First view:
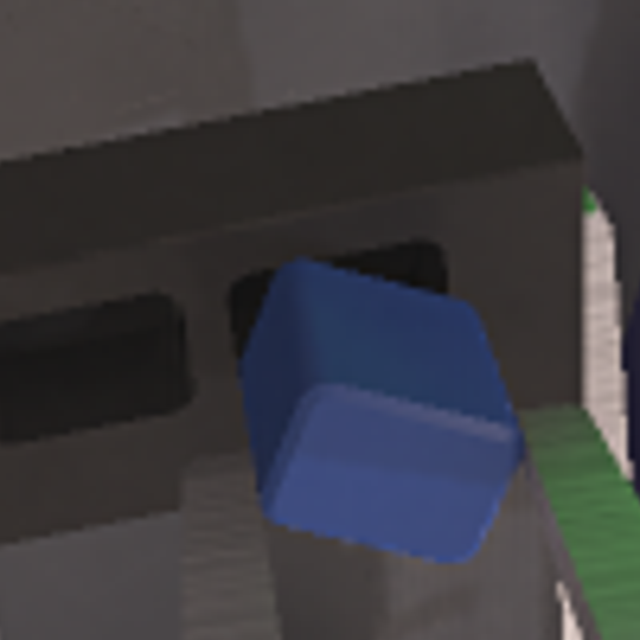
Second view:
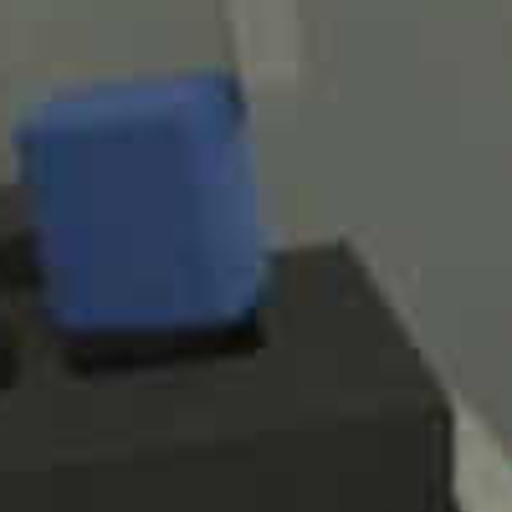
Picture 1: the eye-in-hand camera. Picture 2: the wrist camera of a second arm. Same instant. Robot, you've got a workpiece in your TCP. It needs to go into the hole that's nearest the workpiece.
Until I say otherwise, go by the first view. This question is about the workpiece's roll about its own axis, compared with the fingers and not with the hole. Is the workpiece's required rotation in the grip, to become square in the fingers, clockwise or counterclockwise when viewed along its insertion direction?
Counterclockwise
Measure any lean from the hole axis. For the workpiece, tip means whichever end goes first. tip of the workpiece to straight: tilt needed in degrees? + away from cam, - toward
-10.7°
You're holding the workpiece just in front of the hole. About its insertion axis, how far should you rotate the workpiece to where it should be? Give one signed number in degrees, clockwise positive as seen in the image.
-26.2°
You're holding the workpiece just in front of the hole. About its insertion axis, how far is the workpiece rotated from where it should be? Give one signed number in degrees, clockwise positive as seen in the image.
+26.2°
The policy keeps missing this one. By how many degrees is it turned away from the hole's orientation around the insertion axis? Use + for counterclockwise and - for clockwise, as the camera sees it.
-26.2°
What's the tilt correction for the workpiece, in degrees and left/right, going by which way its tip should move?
2.6° left
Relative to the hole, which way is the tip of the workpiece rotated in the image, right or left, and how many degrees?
Right, 2.6 degrees
